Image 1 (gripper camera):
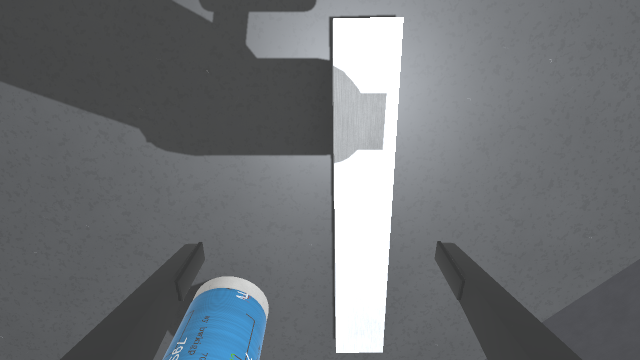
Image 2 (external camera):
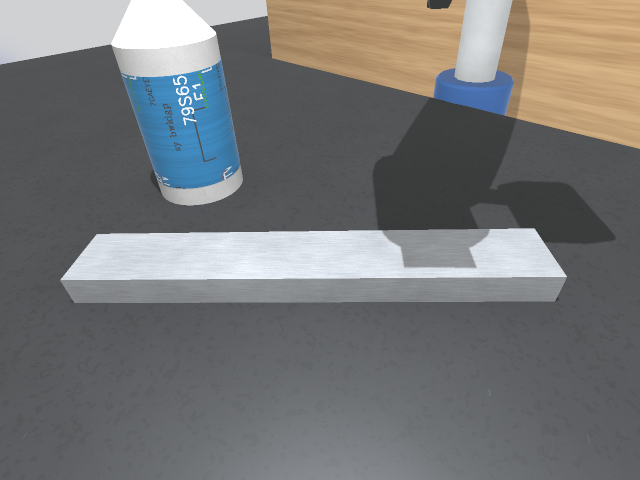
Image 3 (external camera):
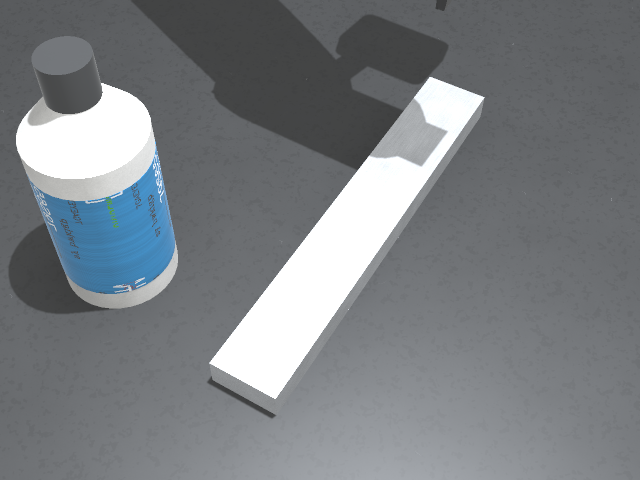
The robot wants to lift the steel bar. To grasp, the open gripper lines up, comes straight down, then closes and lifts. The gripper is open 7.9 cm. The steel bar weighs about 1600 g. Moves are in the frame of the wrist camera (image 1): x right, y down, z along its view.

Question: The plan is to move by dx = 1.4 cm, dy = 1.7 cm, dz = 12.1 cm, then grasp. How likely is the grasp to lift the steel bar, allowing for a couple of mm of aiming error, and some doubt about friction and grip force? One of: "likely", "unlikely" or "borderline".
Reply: unlikely

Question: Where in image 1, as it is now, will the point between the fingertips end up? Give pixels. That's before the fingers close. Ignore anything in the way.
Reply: (339, 237)

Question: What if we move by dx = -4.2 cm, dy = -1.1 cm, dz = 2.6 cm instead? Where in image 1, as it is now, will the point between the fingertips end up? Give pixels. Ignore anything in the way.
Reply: (219, 210)

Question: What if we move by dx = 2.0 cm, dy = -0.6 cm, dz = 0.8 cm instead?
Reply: (374, 228)
